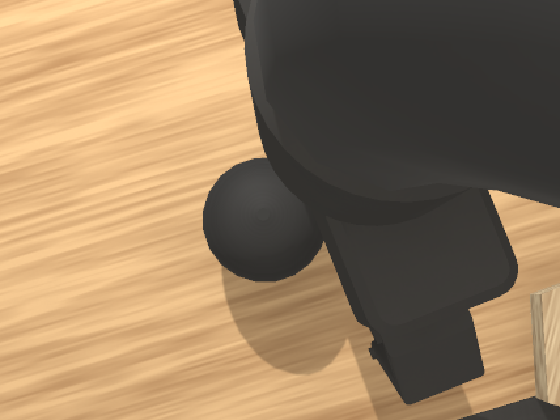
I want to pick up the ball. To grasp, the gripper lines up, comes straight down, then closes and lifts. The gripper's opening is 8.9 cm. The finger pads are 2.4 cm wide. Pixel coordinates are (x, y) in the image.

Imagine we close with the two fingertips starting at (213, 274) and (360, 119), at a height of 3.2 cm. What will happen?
It's held firmly, and lifts cleanly.
